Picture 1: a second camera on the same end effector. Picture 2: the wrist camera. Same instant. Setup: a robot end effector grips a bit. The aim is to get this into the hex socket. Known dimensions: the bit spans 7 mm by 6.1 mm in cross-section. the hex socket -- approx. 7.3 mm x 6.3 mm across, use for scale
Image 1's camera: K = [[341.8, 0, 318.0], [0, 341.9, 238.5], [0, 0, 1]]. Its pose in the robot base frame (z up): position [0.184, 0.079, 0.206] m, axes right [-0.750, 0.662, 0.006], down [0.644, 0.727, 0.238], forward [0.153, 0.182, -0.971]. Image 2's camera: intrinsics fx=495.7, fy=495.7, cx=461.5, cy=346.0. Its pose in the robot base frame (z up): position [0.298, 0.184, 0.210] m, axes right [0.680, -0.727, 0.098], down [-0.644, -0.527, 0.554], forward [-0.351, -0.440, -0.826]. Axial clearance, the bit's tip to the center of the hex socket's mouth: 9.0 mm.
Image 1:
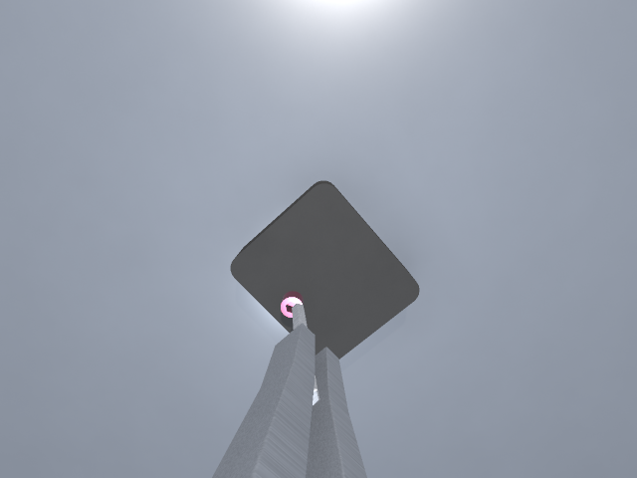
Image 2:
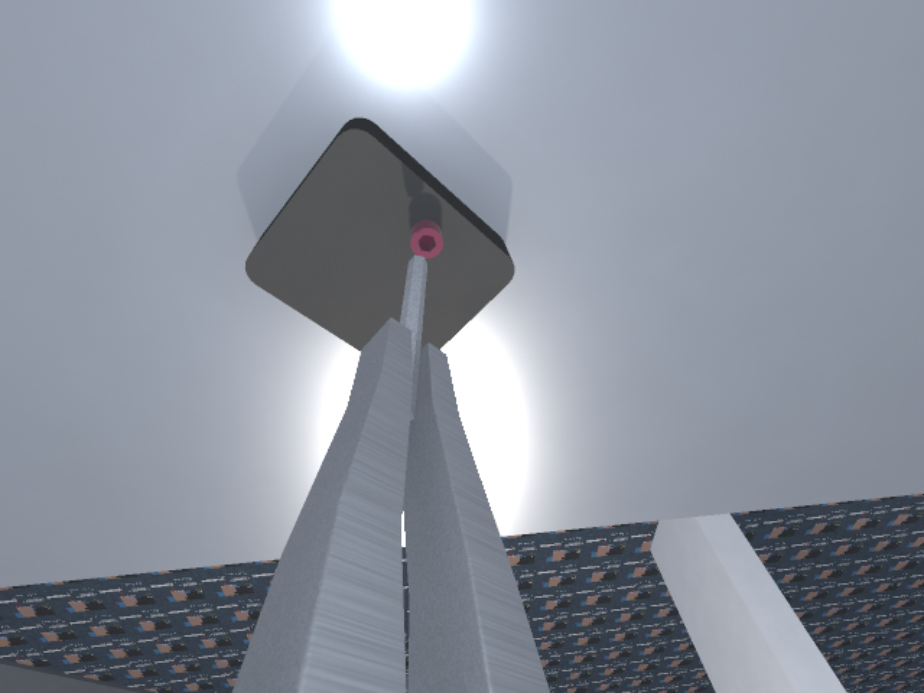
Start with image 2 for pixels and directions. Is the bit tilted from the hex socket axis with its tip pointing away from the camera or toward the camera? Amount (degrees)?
toward, 5 deg
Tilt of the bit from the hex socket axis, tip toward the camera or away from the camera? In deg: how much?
toward, 5 deg
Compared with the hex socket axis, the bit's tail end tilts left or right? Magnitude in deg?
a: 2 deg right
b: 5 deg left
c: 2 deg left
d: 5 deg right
b
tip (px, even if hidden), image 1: [298, 309]
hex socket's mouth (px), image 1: [291, 307]
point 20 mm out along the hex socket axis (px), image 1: [289, 324]
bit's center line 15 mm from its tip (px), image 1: [299, 320]
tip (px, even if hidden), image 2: [418, 262]
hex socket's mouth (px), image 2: [426, 243]
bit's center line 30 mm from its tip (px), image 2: [412, 309]
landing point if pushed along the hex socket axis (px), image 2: [417, 252]
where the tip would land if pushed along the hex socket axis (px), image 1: [299, 301]
